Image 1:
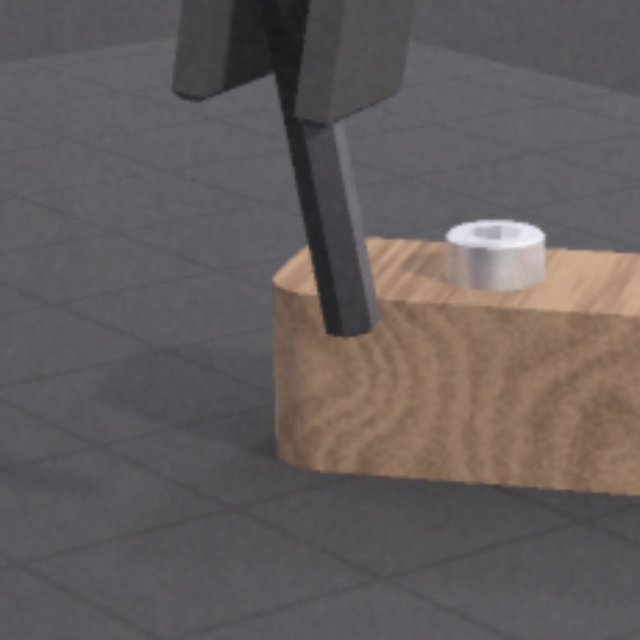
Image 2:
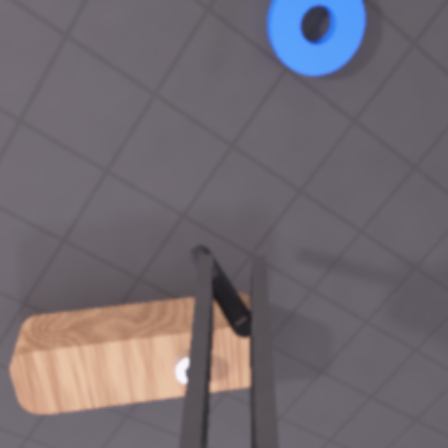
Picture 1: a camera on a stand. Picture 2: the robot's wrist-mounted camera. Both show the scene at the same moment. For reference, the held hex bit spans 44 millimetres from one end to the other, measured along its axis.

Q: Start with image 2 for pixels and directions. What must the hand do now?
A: Tilt the held hex bit's tail end 9 degrees left and 3 degrees farther from the camera, pivoting on its tip. Twist it 4 degrees counterclockwise, as seen from its tail end. Shift the held hex bit 6.8 mm left and 42.6 mm farther from the camera. Then push it straight in.
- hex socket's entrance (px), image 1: x=495, y=232
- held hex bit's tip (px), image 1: x=354, y=329
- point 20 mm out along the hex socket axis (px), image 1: x=496, y=57
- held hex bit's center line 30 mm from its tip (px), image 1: x=297, y=38
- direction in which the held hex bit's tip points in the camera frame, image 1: [0.17, 0.91, 0.37]
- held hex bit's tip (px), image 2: x=199, y=253
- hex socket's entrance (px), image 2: x=193, y=372
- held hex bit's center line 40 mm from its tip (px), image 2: x=241, y=321
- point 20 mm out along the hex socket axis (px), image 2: x=198, y=415
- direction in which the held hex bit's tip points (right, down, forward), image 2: [-0.31, -0.43, 0.85]
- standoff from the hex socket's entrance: 0.6 mm
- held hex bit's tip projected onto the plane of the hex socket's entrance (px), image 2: x=198, y=252
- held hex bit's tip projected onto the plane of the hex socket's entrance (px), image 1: x=354, y=335
